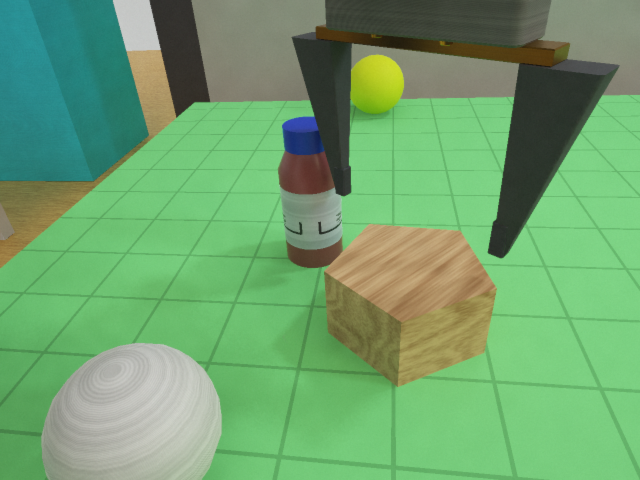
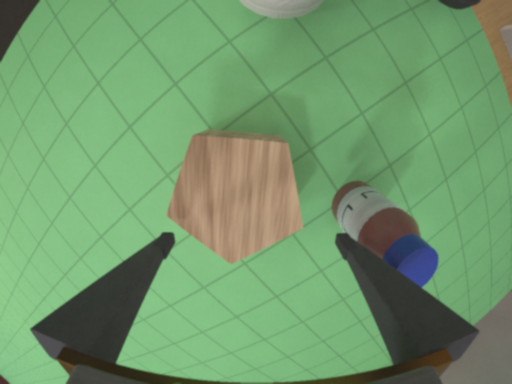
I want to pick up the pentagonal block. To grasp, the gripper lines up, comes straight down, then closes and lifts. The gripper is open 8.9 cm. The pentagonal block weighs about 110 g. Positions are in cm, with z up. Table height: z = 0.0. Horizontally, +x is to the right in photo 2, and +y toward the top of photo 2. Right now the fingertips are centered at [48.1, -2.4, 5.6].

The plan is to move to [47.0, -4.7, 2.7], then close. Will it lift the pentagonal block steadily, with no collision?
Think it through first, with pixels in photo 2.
Open fingertips: [177, 245] and [303, 246]
Their height above the table: 2.7 cm
Way in: clear.
The fingers overlap it by 1.6 cm from their tips.
They meet a corner or a slope.
That's too steep for friction to hold.
Answer: No

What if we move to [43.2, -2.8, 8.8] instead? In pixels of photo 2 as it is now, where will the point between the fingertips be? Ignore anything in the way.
[149, 277]

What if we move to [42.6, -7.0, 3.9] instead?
[178, 281]

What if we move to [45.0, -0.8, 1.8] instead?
[208, 188]

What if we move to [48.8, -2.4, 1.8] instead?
[266, 211]

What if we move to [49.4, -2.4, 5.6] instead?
[279, 239]

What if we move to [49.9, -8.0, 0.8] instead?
[276, 270]
